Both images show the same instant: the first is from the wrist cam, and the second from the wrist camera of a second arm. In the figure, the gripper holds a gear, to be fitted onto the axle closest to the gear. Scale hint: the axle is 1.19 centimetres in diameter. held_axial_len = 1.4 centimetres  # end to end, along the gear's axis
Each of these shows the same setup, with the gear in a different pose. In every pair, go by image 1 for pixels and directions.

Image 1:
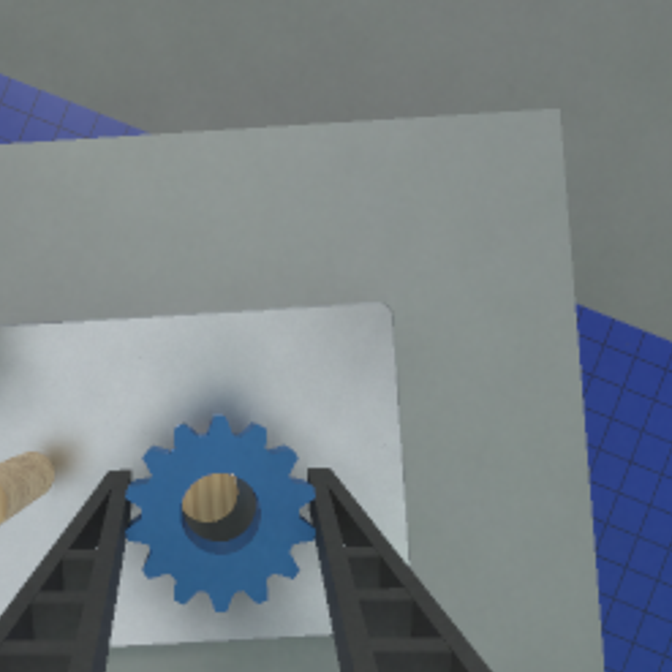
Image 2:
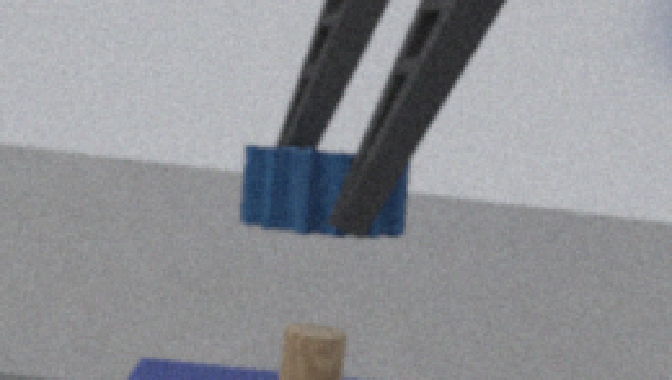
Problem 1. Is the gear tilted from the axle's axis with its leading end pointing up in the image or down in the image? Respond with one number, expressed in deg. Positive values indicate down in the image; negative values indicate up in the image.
2
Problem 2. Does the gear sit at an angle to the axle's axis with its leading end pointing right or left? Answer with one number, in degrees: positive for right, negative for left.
-1
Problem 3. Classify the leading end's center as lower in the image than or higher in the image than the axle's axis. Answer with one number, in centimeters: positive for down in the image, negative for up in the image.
-0.02
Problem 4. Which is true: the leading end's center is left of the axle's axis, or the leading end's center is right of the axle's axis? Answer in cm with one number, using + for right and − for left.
0.23
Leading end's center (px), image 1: (218, 504)
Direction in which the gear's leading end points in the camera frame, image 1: [0.01, 0.08, 1.00]

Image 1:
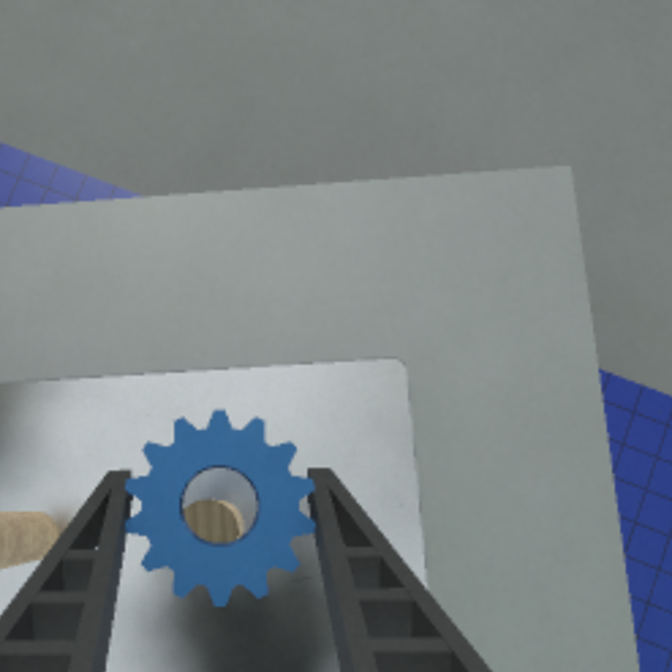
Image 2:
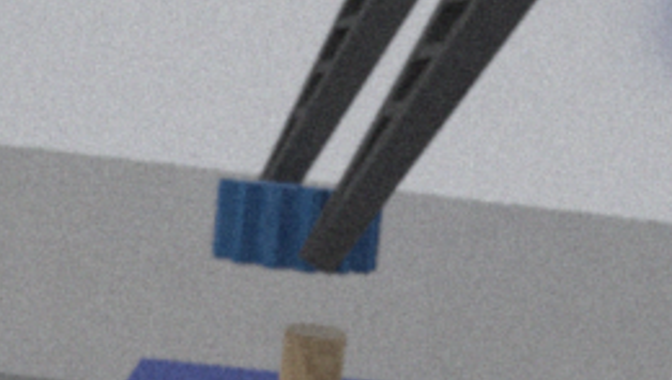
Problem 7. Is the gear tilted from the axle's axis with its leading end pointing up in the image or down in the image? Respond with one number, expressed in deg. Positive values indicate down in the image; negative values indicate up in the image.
0
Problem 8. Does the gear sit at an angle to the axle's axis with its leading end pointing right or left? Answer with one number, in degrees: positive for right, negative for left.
-2
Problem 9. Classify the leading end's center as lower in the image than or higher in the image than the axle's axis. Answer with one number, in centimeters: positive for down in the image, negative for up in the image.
-0.48
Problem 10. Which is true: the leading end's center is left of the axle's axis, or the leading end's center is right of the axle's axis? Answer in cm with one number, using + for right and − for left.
0.29
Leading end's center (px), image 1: (219, 505)
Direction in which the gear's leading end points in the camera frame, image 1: [0.02, 0.18, 0.98]

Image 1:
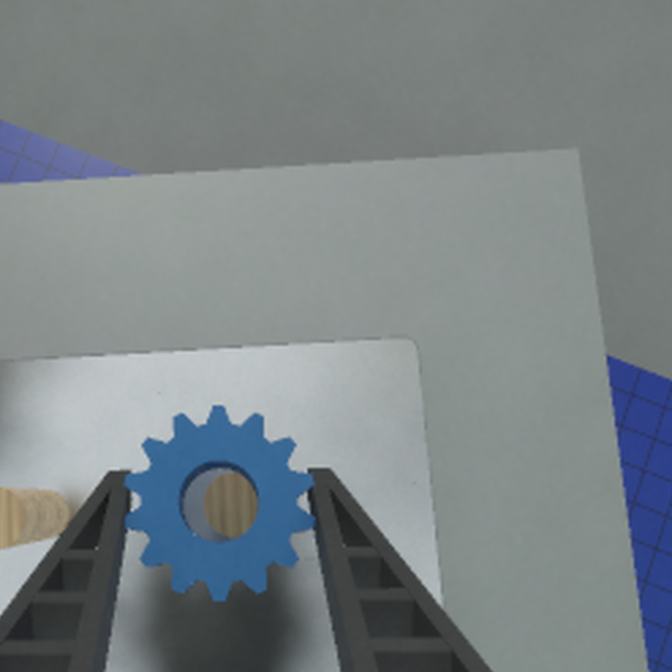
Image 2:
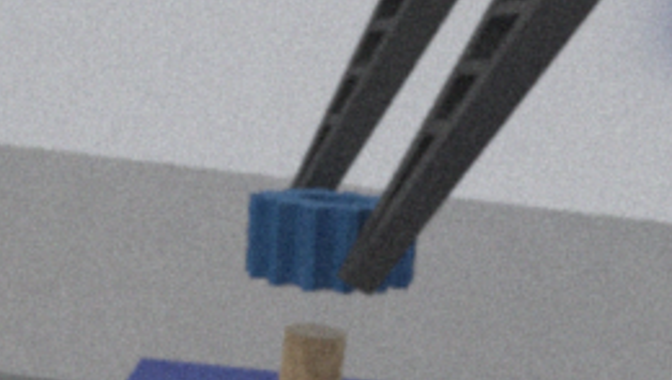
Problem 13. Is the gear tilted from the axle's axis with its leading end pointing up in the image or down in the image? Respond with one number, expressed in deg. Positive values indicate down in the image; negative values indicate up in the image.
3
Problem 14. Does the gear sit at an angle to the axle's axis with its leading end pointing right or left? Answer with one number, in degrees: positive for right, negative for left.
1
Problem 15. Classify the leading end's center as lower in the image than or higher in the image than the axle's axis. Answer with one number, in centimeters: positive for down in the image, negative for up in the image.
0.01
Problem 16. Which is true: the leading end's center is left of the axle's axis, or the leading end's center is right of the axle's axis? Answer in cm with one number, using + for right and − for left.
-0.27
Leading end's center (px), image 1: (220, 505)
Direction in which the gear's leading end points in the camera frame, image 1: [0.04, 0.24, 0.97]

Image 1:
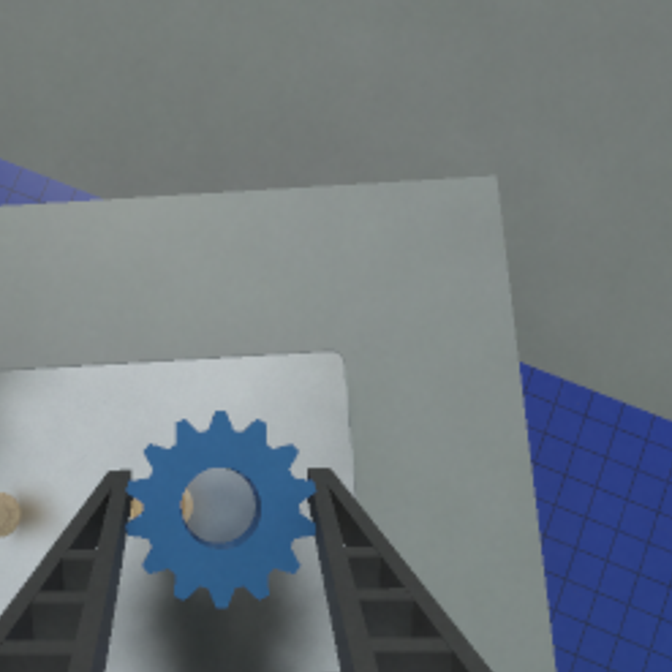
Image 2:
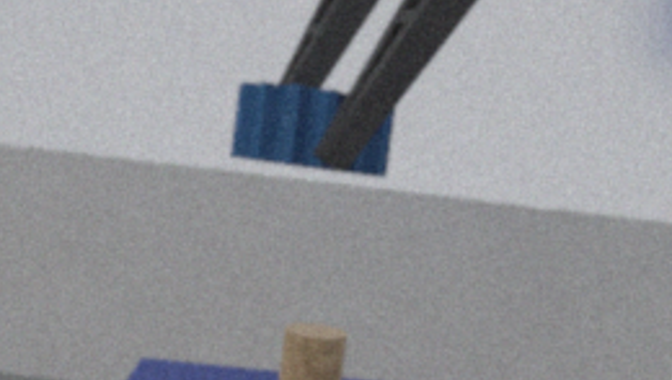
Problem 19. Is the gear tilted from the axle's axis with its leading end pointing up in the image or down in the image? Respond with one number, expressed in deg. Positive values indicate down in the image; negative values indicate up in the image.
-2
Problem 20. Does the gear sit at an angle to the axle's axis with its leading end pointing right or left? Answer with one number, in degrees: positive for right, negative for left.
-2
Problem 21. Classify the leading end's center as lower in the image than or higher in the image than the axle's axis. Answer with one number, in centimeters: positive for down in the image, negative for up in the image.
0.01
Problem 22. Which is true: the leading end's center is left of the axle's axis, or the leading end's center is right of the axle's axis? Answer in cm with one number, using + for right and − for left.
1.27
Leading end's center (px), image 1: (218, 505)
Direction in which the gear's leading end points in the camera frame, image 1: [-0.01, 0.15, 0.99]
